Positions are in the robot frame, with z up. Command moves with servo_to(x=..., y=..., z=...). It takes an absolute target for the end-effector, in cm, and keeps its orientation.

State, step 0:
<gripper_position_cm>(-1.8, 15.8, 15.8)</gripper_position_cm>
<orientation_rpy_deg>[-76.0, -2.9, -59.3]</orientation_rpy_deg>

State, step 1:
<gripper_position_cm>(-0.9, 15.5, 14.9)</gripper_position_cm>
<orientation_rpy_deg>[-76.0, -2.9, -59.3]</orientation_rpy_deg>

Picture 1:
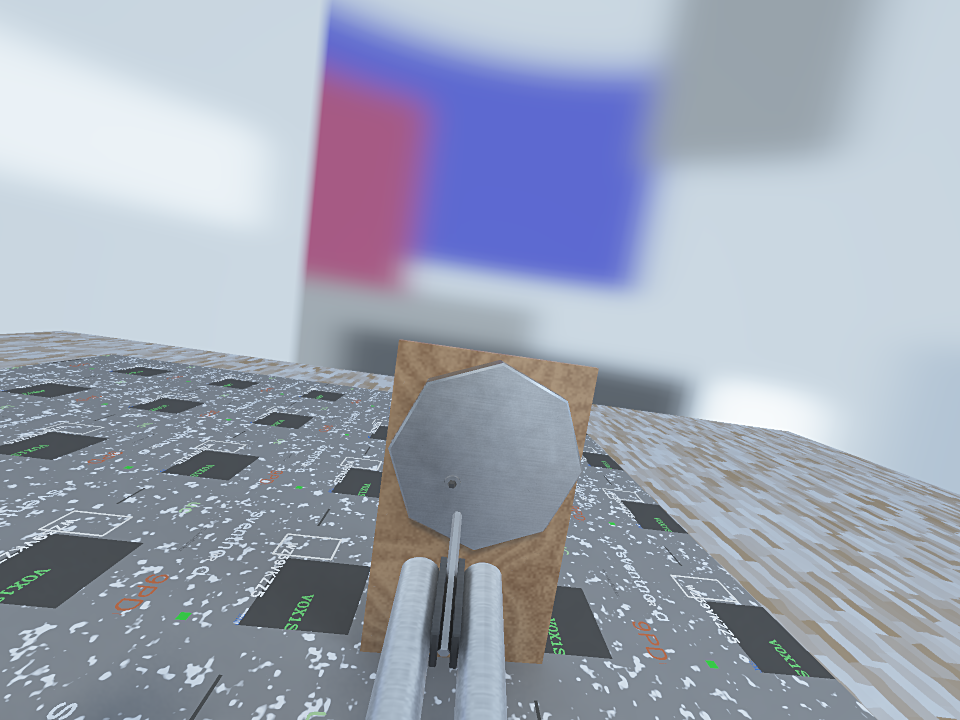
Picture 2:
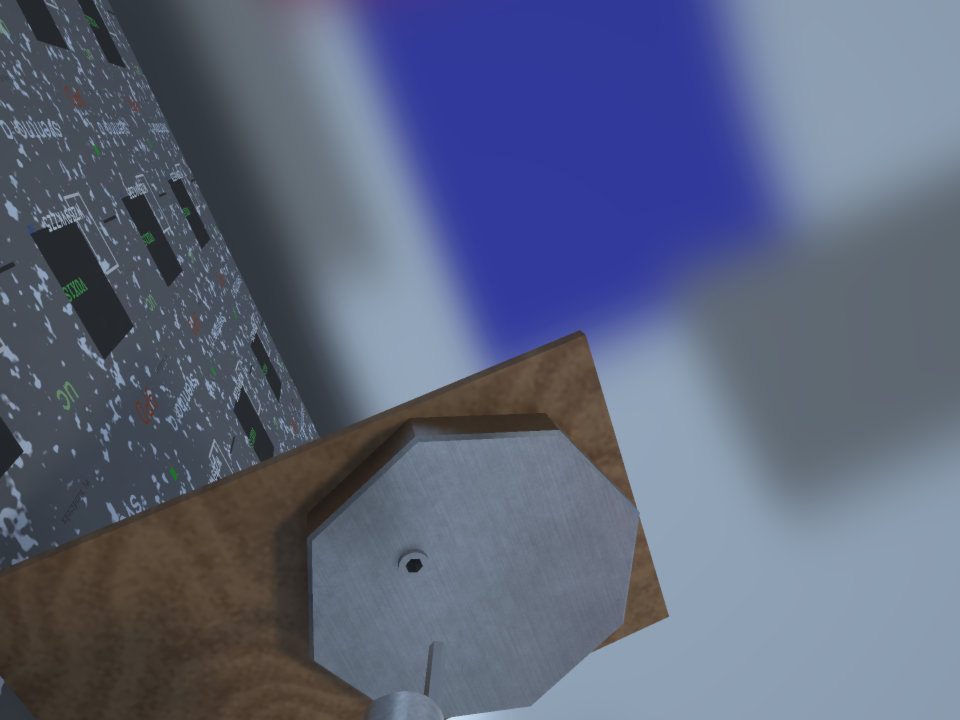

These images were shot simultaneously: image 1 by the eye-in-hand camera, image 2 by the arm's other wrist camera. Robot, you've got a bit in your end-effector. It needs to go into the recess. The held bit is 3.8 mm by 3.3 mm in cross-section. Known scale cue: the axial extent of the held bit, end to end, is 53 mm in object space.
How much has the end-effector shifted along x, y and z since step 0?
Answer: (0.9, -0.3, -0.9)
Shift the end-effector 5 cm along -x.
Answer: servo_to(x=-5.9, y=15.5, z=14.9)
